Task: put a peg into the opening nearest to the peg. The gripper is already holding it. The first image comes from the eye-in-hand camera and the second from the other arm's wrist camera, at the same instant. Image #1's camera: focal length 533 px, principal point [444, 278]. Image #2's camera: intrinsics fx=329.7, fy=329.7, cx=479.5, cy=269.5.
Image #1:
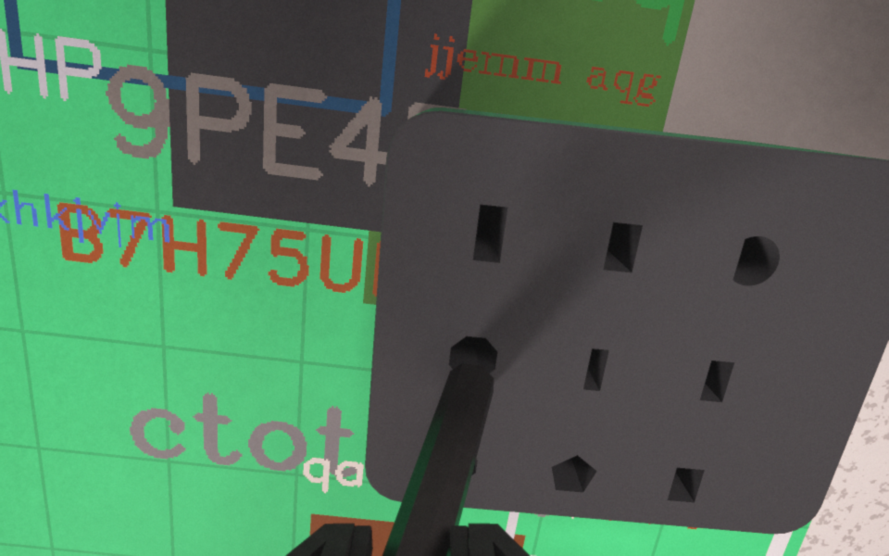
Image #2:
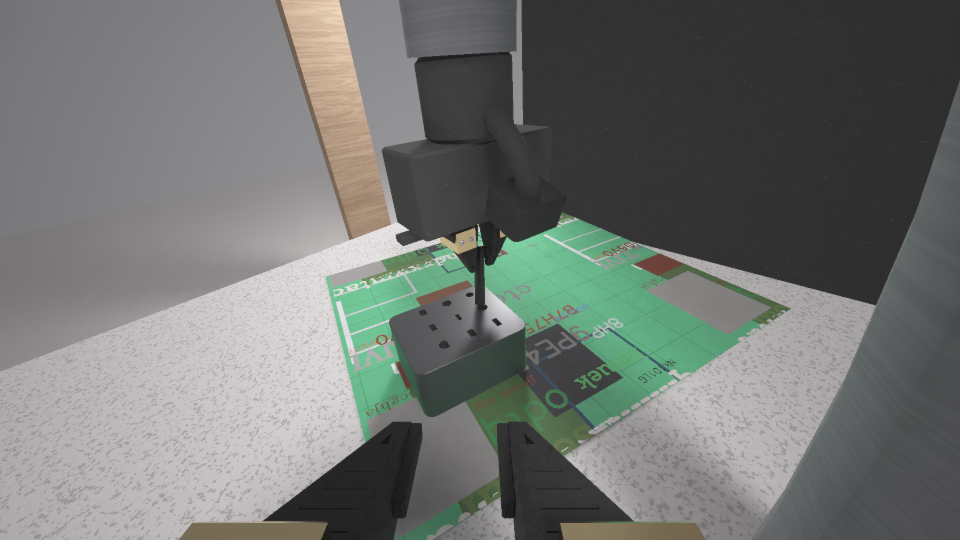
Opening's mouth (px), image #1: [473, 358]
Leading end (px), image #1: [471, 381]
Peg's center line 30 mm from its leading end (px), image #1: [426, 527]
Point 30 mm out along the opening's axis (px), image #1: [484, 460]
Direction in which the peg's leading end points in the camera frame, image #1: [0.26, -0.53, 0.81]
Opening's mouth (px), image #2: [482, 307]
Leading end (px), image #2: [479, 303]
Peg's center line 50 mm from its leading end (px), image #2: [479, 247]
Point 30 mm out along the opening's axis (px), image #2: [479, 278]
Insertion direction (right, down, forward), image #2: [0.08, 0.86, 0.51]
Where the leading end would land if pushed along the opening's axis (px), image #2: [480, 305]
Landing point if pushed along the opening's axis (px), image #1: [471, 376]

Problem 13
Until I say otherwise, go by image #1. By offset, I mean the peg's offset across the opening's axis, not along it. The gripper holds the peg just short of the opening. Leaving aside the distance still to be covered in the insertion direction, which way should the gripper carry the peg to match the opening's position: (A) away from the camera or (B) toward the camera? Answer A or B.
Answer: B

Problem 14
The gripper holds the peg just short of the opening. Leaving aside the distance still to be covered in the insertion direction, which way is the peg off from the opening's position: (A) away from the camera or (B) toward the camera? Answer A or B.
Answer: A

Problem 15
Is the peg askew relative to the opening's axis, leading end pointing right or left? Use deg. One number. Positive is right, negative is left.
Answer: 16

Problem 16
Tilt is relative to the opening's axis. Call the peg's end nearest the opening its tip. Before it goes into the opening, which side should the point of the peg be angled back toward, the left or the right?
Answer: It should be angled back toward the left.

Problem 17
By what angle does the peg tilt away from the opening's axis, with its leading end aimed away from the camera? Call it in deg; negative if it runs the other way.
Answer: -13
